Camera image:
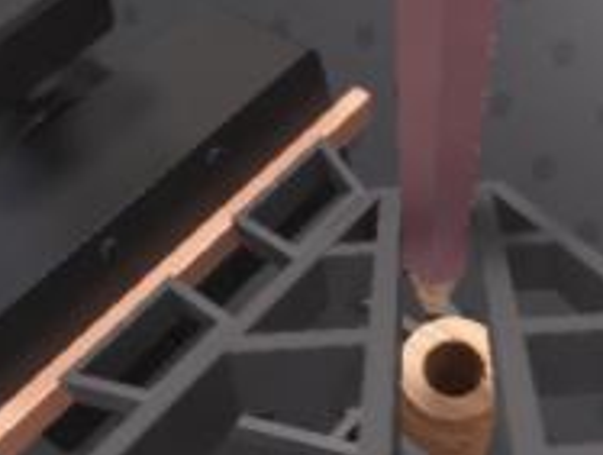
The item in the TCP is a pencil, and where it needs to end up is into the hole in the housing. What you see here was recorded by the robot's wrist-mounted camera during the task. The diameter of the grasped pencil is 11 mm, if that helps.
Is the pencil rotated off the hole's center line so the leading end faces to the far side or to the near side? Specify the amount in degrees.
0°

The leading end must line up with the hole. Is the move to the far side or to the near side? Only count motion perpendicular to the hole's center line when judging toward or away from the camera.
near side

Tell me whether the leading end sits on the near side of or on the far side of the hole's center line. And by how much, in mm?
2.6 mm to the far side
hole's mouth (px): (454, 367)
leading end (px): (432, 319)
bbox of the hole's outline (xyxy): [423, 339, 484, 395]
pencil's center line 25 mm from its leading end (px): (436, 244)
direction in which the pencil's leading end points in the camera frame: [-0.03, 0.45, 0.89]
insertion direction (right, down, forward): [-0.05, 0.46, 0.89]
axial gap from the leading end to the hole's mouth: 13.9 mm
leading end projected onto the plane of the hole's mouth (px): (430, 352)
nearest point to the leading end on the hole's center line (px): (458, 335)
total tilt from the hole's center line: 1°
